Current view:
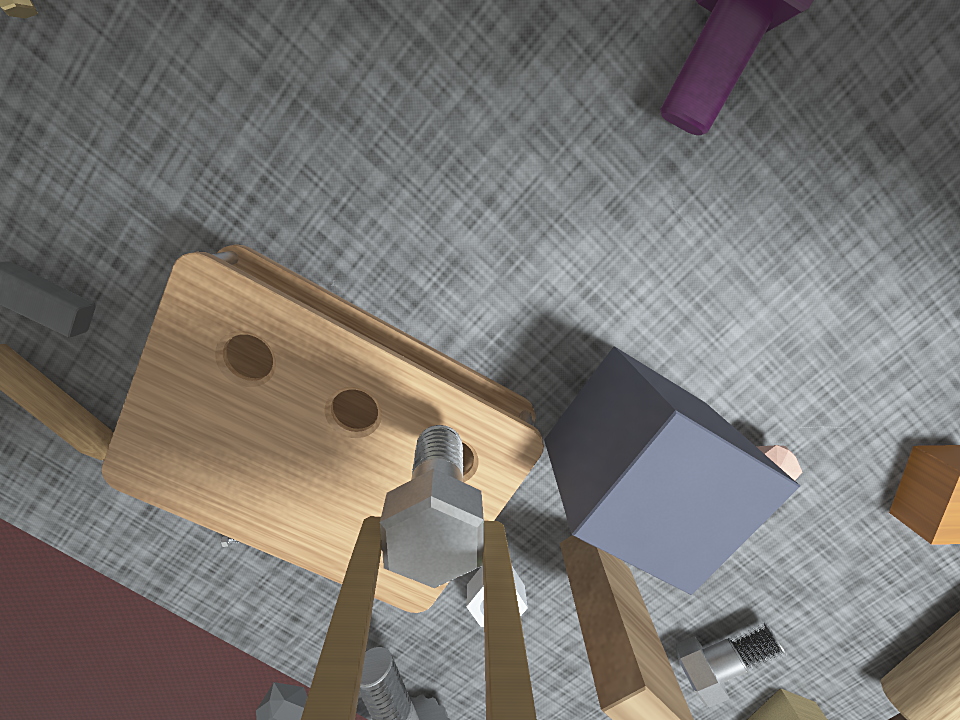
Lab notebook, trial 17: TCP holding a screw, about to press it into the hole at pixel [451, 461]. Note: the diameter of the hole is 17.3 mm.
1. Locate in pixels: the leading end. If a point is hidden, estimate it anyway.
(439, 443)
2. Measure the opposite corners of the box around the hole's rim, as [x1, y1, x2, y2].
[428, 442, 473, 480]
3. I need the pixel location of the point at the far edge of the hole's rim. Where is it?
(449, 481)
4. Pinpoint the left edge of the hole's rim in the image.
(428, 459)
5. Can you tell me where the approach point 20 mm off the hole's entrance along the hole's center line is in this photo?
(448, 494)
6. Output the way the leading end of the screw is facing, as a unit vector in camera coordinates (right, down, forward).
[-0.05, -0.35, 0.93]
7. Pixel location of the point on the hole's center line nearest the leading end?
(449, 480)
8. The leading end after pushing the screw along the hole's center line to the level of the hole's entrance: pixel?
(442, 427)
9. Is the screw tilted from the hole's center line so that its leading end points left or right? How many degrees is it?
Left, 2.2 degrees
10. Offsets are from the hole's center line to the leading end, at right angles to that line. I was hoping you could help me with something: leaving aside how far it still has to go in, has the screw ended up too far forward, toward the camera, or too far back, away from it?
forward
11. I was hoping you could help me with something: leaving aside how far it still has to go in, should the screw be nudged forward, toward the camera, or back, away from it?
back
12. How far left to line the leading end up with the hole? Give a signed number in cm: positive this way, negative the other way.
-0.49
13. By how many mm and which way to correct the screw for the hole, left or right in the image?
4.9 mm right
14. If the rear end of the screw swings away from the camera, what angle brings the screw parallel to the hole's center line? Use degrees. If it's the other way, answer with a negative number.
-0.7
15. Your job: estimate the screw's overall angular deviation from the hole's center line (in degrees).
2.3 degrees
